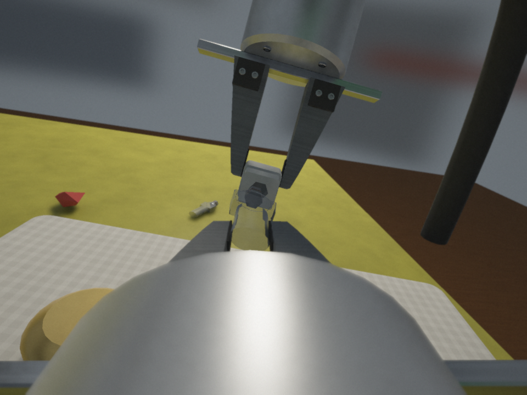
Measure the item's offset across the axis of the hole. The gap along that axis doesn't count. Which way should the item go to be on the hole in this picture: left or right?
right
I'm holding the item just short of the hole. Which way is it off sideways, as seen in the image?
Left.
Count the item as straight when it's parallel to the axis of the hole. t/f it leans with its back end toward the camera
true
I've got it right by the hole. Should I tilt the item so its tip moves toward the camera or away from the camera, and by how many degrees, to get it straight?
Tip toward the camera, 4°
